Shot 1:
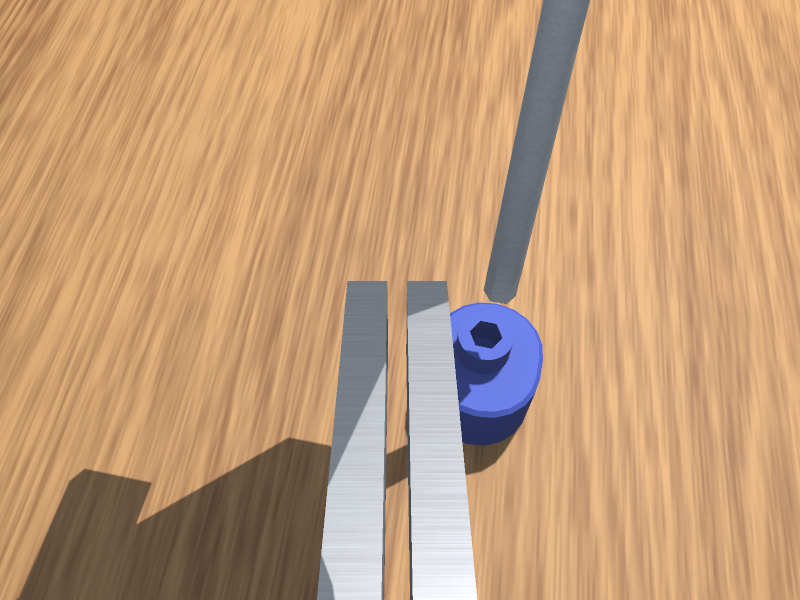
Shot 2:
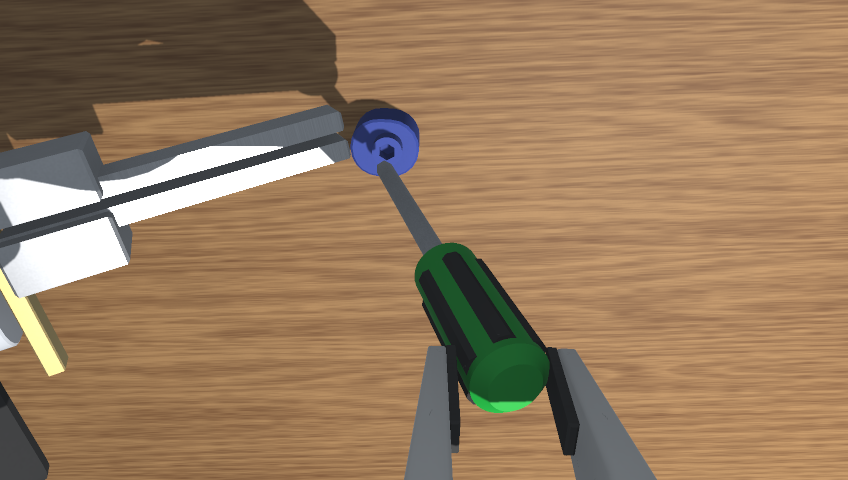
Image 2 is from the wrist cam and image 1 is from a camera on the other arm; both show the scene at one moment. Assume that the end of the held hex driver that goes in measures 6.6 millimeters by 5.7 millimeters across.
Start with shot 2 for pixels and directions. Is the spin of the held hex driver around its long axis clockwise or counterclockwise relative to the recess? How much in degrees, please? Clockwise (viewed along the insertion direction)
2° counterclockwise
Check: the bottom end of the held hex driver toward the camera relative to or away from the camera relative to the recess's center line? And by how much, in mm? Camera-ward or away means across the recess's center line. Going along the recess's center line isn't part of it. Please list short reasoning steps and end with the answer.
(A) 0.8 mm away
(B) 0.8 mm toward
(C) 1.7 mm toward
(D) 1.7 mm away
Shot 2: leading end at [383, 167], recess at [386, 151]
Shot 1: leading end at [499, 294], recess at [486, 334]
Let g be the gap along the axis, d the offset away from shot 2's camera, and s the offset to the right in shot 2
s ≈ 0.1 mm
In shot 2 it looks 6.4 mm out along the axis: 0.32 g + 0.95 d = 6.4
In shot 1 it looks 8.5 mm out along the axis: 0.48 g - 0.11 d + 0.87 s = 8.5
Solving: g = 17.7 mm, d = 0.8 mm
Final answer: A
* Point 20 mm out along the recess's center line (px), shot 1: [497, 288]
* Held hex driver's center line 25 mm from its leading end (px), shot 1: [522, 193]
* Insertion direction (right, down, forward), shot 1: [0.00, 0.50, 0.86]
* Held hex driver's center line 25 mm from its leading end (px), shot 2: [398, 191]
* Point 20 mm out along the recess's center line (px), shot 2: [383, 168]
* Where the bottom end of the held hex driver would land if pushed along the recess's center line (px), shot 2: [386, 153]
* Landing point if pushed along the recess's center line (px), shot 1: [489, 335]
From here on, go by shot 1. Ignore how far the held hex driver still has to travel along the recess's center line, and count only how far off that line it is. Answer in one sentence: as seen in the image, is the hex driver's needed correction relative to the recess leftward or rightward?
Its needed correction is leftward.
